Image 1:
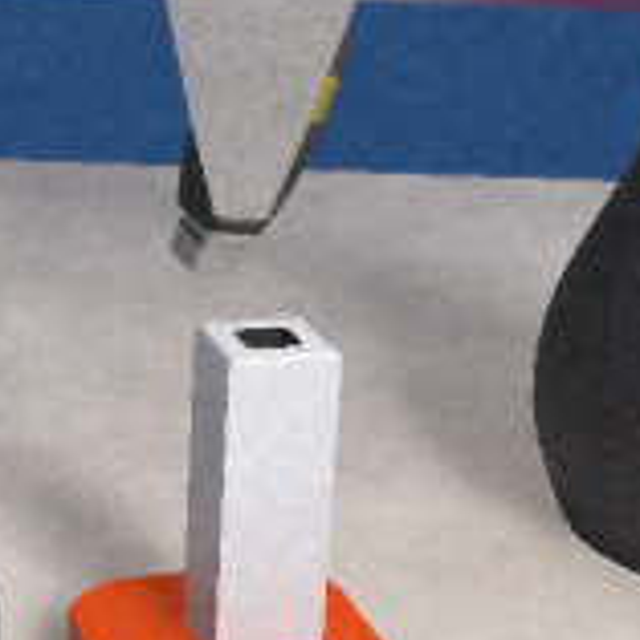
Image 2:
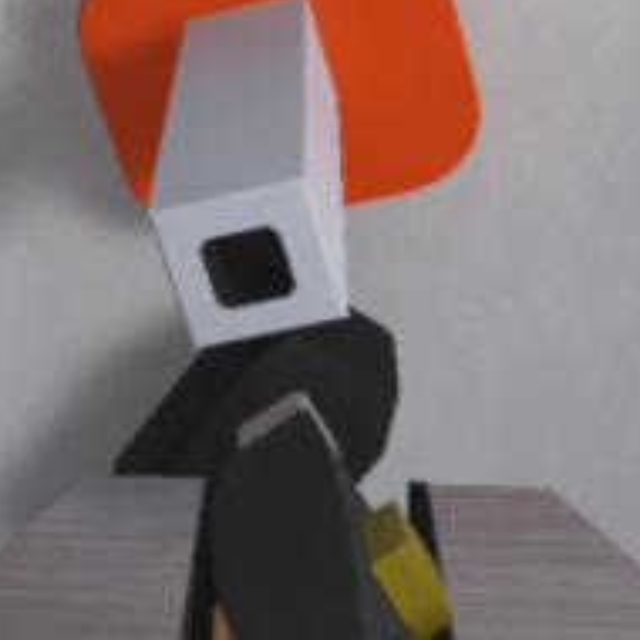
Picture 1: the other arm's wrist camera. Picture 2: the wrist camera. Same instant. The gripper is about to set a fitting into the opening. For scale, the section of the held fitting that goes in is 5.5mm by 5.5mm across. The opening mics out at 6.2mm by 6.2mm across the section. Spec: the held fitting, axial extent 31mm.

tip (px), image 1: (200, 262)
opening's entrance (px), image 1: (267, 337)
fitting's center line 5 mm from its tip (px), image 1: (217, 219)
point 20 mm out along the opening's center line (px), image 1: (277, 153)
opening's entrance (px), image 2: (247, 268)
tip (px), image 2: (287, 441)
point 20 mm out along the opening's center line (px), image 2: (234, 468)
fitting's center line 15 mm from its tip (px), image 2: (312, 554)
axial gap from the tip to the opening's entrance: 9 mm
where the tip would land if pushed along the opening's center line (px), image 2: (288, 355)
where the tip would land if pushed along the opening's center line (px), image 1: (196, 345)

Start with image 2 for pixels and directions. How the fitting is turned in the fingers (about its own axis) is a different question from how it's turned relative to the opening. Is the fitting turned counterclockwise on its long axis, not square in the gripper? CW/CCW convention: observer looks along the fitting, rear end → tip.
yes

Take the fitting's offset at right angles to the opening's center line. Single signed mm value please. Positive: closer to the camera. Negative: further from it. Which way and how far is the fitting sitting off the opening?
-7

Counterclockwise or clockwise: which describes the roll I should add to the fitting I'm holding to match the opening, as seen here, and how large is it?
Clockwise, 16°.

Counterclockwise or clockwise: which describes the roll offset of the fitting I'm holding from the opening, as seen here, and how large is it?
Counterclockwise, 16°.

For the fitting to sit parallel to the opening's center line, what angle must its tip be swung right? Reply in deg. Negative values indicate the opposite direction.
5

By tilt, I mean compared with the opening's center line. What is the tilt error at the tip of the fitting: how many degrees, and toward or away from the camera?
18° away from the camera

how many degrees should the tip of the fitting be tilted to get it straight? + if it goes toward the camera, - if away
+18°
